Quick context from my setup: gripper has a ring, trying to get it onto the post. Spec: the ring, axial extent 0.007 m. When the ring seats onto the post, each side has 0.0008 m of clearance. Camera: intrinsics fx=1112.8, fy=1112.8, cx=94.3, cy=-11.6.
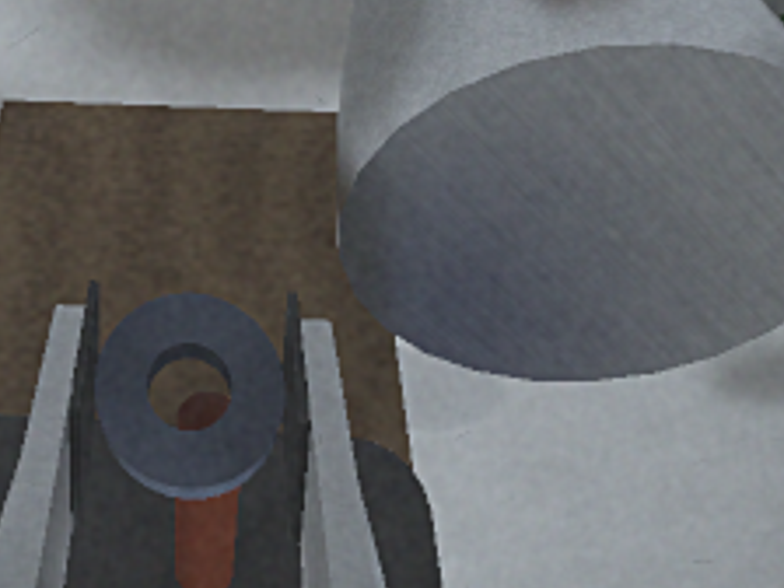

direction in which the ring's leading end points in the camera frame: [0.07, 0.56, 0.83]
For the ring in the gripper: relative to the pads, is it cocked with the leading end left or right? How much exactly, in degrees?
right, 1 degree
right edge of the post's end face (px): (243, 423)
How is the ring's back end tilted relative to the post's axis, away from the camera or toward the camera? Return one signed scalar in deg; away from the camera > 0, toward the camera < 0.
-19
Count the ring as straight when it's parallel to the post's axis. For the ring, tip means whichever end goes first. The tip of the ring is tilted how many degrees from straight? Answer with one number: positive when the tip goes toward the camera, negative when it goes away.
-19°
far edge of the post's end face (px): (210, 391)
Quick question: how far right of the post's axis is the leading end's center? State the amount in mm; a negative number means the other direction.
-2.7
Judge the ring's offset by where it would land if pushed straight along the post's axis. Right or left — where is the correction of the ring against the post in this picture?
Right
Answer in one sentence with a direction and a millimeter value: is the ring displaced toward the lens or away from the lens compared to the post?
It is displaced 0.9 mm toward the lens.
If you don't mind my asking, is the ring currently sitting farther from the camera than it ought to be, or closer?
closer
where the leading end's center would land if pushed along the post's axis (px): (188, 425)
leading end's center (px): (189, 400)
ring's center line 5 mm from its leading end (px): (189, 389)
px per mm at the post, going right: 7.8
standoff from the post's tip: 5.8 mm
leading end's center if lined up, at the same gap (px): (211, 395)
